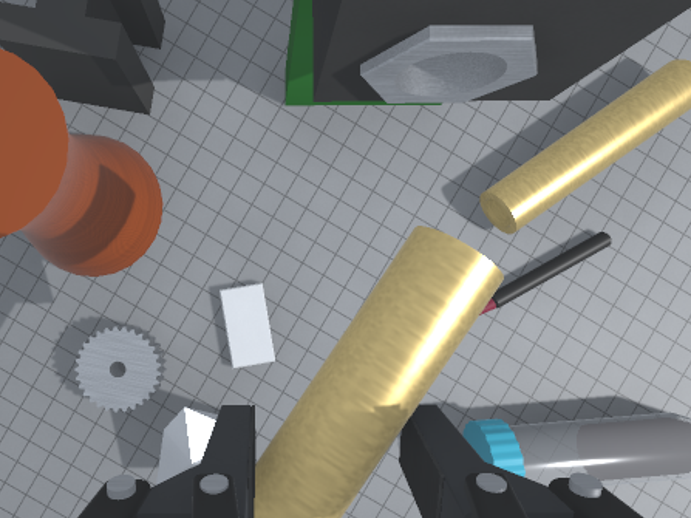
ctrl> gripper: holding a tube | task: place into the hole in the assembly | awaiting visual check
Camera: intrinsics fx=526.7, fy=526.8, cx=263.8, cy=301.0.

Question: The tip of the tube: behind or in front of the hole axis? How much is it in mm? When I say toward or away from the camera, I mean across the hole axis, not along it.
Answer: In front, 4.9 mm

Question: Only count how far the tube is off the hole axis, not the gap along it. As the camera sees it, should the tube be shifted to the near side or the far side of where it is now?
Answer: the far side
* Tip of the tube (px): [457, 253]
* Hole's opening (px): [448, 76]
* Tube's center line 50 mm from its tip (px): [329, 443]
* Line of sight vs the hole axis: 69°
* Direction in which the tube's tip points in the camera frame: [0.55, -0.83, -0.03]
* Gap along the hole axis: 40.5 mm
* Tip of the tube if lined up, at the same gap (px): [449, 255]
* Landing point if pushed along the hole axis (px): [457, 66]
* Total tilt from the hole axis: 34°
